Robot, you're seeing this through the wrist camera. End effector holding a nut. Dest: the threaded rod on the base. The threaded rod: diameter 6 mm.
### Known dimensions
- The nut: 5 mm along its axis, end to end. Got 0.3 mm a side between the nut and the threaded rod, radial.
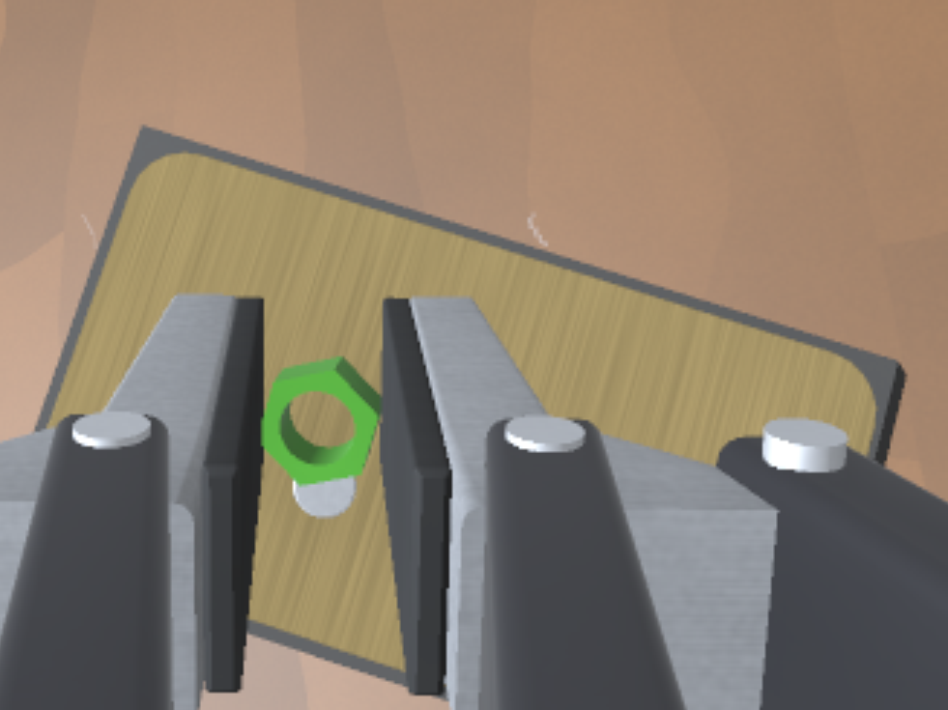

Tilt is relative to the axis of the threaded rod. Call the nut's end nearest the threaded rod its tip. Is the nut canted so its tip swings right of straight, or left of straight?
Right
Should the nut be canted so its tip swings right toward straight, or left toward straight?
Left
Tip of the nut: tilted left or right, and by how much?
Right by 10°
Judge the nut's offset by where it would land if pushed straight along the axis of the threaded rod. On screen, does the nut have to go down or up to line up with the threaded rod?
Down
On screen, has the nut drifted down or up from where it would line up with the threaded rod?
Up
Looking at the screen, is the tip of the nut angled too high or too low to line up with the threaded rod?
Too high
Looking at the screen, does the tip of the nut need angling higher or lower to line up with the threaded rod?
Lower
